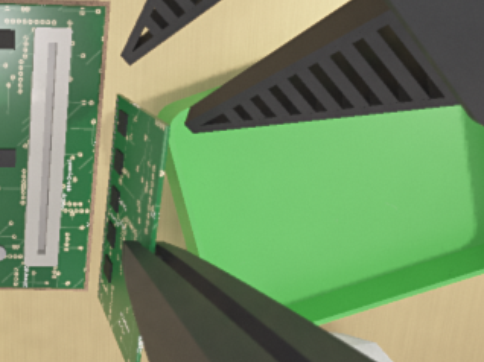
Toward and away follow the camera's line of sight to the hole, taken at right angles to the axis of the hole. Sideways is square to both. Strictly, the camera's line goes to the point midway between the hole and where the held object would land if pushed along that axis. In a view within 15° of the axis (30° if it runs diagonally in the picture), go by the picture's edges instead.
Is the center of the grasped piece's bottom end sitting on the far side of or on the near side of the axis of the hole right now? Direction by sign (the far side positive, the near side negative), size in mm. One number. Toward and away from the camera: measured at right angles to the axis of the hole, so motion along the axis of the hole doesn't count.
+27.2
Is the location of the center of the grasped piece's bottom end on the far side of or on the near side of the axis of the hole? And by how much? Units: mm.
far side, 27.2 mm
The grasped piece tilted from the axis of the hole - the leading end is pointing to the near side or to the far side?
near side
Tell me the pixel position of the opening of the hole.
[46, 154]
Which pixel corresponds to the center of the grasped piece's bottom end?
[108, 200]
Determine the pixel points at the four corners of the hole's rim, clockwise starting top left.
[48, 43], [57, 43], [45, 253], [37, 253]
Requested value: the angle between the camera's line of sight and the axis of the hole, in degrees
13 deg
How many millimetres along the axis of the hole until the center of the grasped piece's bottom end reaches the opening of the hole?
Can't tell exactly from nearly end-on: roughly 0 to 25 mm. A side view would help.
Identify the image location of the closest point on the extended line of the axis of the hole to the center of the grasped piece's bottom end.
[48, 158]
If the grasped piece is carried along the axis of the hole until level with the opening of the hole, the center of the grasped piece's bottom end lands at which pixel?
[104, 195]
